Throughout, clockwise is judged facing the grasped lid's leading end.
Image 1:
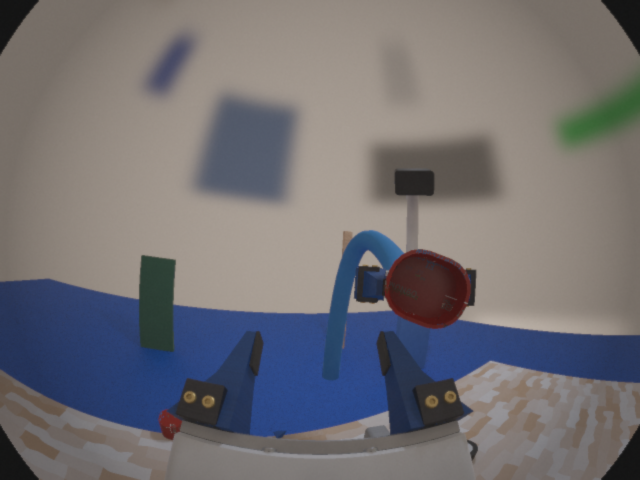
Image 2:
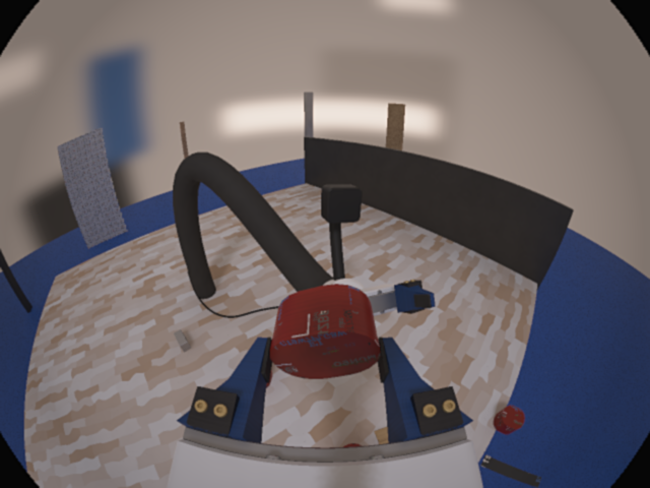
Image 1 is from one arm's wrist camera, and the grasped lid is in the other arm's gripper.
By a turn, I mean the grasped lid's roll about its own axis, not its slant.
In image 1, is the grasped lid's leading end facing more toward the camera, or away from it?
Toward
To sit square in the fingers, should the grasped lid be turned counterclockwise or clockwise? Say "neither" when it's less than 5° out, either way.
Counterclockwise
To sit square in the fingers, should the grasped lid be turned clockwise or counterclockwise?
Counterclockwise
